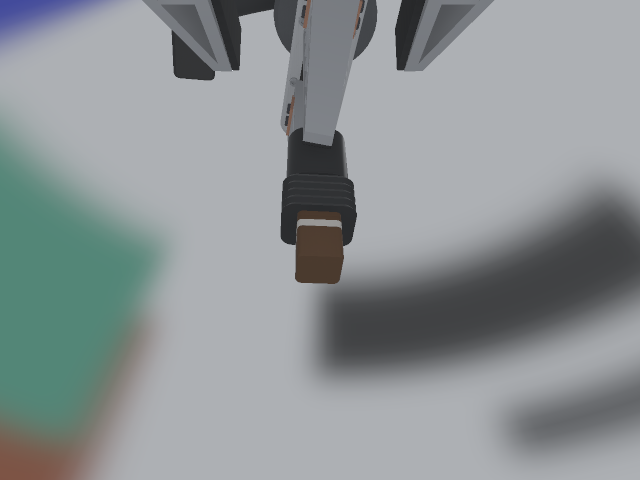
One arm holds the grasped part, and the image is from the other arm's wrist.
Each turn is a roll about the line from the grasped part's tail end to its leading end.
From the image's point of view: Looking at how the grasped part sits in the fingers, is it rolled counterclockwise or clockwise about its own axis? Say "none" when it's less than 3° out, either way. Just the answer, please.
counterclockwise

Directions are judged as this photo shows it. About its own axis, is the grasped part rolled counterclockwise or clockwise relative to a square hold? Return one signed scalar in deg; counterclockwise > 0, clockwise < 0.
6
